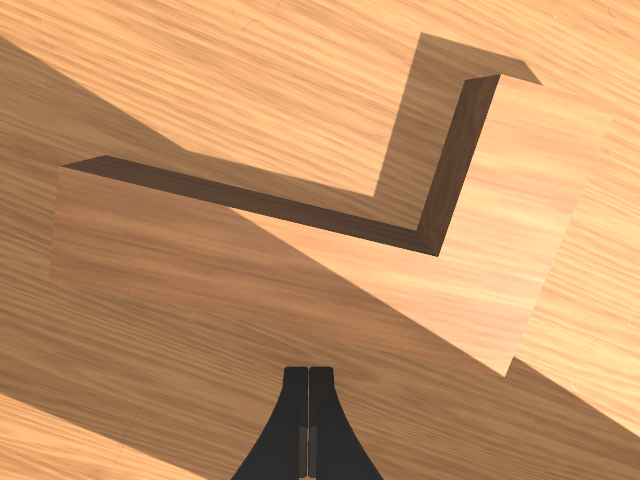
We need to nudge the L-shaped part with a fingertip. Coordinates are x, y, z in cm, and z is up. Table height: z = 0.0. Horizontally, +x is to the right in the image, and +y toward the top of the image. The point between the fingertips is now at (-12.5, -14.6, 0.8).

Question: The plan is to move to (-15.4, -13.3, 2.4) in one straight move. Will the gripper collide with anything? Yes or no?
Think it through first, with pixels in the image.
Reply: Path of the gripper's tip: (308, 388) to (208, 383)
Height above the table: 0.8 cm to 2.4 cm
Nothing is in the way.
Answer: No
